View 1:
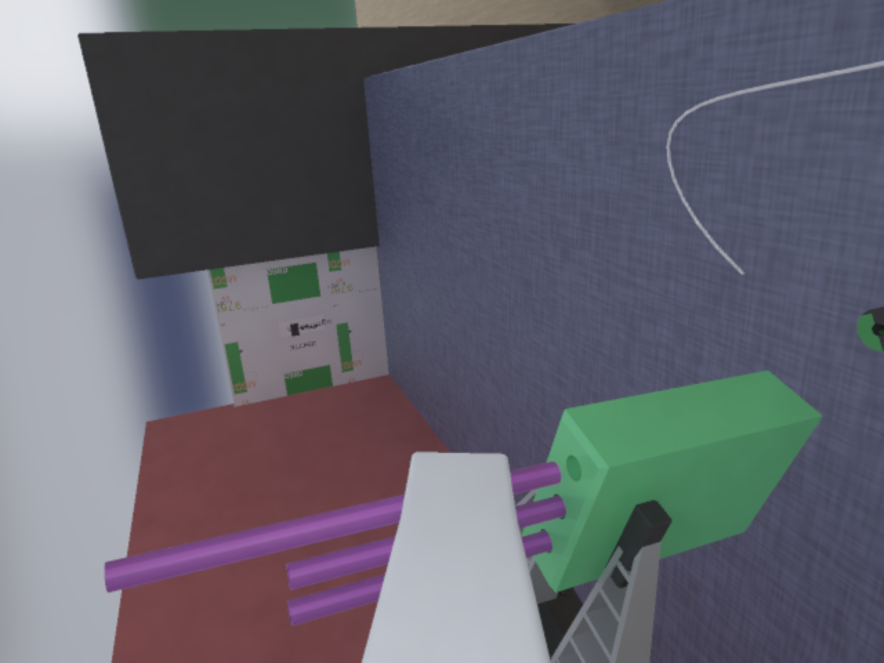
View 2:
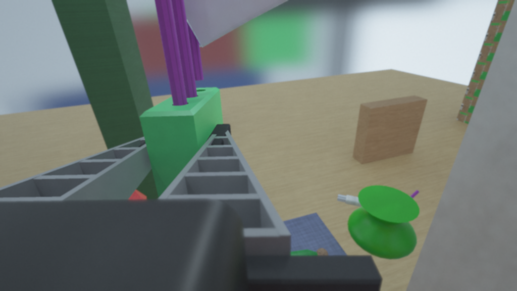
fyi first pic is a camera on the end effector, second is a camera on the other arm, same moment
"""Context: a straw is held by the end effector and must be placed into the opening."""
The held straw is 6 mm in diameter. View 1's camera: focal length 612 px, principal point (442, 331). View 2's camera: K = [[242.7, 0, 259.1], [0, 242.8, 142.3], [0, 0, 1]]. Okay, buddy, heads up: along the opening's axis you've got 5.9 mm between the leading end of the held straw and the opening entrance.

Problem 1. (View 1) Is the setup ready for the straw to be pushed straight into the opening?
Yes. It's lined up and straight, so push it straight in.
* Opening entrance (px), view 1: (573, 468)
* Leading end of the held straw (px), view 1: (555, 472)
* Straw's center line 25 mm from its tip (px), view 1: (469, 492)
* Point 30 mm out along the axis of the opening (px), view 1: (472, 491)
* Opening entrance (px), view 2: (199, 90)
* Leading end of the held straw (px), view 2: (198, 79)
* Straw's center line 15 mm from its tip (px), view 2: (194, 50)
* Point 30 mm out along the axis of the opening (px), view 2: (191, 31)
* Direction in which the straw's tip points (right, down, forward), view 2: [0.04, 0.92, 0.38]
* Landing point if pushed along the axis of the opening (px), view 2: (199, 90)
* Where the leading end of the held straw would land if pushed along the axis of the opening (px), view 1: (573, 468)
